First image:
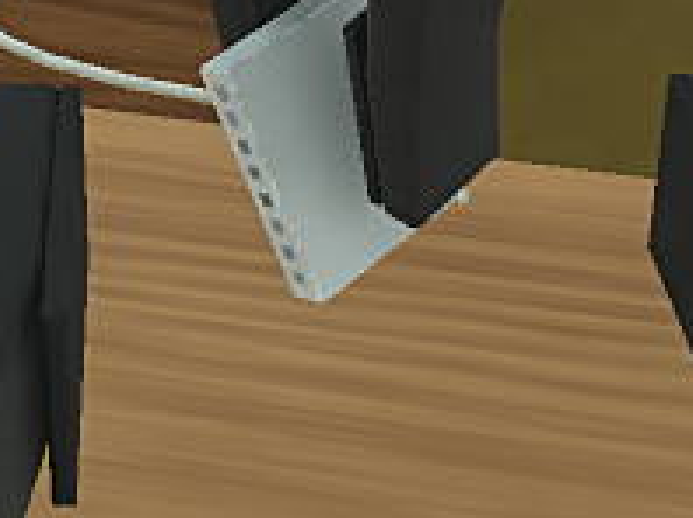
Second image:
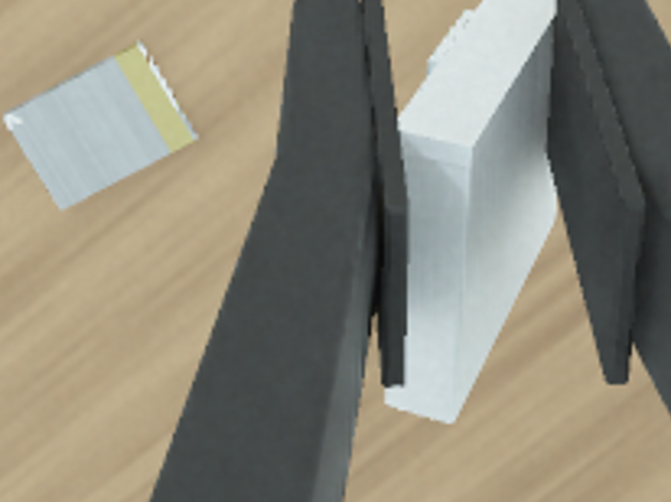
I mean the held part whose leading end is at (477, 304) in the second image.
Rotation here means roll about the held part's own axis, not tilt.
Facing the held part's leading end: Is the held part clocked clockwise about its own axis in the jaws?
No
